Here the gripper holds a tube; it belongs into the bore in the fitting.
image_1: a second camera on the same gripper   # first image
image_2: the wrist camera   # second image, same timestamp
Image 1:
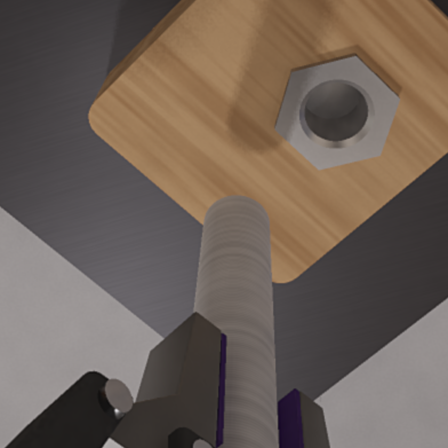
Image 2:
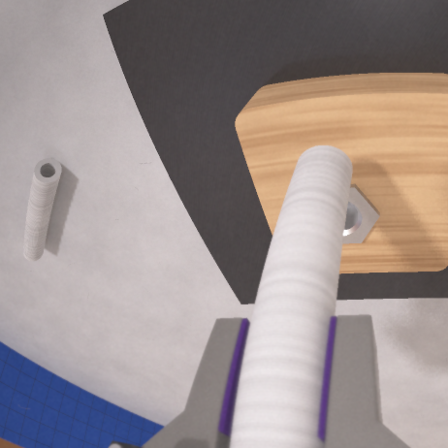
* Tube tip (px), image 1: (236, 224)
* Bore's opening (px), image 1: (336, 114)
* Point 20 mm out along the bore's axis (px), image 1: (345, 150)
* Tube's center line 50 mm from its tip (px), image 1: (231, 374)
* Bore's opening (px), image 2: (337, 218)
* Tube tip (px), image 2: (324, 168)
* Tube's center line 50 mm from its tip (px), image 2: (294, 312)
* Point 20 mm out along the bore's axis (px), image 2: (331, 255)
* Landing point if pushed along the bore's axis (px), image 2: (331, 142)
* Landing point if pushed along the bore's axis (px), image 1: (238, 190)
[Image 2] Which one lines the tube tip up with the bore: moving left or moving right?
Right
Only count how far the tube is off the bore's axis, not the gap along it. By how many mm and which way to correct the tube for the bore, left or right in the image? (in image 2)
7.3 mm right
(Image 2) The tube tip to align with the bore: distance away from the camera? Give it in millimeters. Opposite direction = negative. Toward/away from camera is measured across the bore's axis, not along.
33.1
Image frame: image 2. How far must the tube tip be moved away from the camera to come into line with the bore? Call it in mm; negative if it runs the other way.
33.1
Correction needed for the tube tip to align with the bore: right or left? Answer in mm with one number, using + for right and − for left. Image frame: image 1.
27.4
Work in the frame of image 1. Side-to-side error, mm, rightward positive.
-27.4 mm
